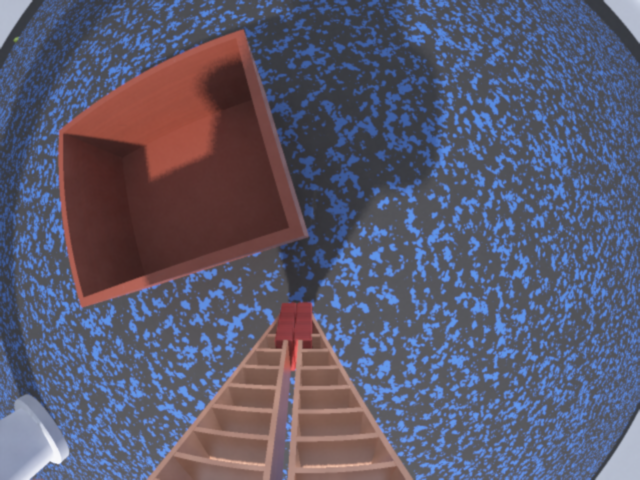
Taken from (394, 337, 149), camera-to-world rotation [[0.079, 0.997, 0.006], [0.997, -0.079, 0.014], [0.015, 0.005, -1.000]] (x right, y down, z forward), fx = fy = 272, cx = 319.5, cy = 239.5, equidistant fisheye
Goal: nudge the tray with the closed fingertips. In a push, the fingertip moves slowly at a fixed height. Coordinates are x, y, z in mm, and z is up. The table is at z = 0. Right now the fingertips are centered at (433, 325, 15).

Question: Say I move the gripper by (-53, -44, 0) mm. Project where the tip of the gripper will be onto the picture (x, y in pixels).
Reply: (206, 220)

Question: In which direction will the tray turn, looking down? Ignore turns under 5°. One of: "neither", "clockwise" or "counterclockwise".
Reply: neither
